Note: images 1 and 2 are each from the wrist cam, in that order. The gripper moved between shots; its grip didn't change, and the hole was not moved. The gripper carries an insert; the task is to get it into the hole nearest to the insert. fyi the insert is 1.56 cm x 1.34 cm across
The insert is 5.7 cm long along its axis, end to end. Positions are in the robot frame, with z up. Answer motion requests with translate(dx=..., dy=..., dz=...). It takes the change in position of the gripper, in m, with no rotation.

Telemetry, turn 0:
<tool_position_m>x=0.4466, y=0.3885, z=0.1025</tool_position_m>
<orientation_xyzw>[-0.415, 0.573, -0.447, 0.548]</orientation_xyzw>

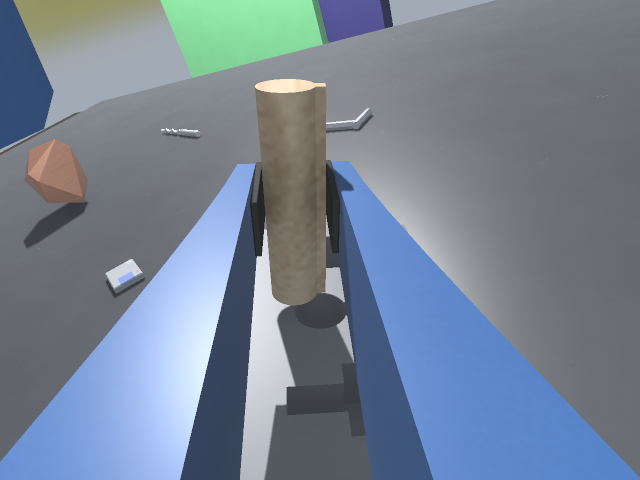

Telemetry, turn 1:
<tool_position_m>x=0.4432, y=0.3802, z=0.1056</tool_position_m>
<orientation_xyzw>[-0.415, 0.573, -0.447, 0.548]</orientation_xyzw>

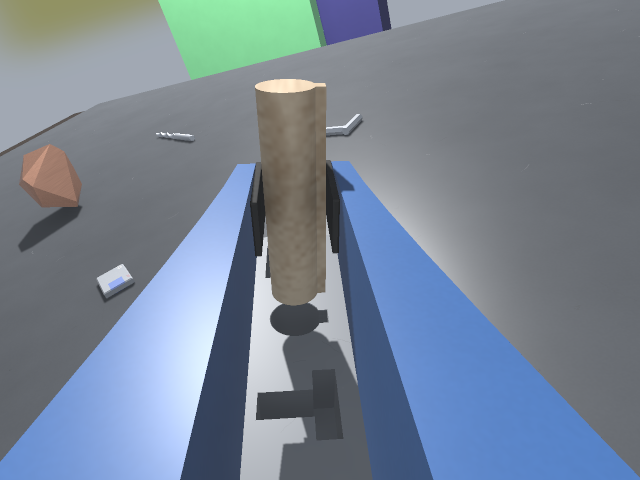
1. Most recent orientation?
[-0.415, 0.573, -0.447, 0.548]

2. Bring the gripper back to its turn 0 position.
translate(dx=0.0034, dy=0.0083, dz=-0.0031)

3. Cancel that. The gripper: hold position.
translate(dx=0.0000, dy=0.0000, dz=0.0000)
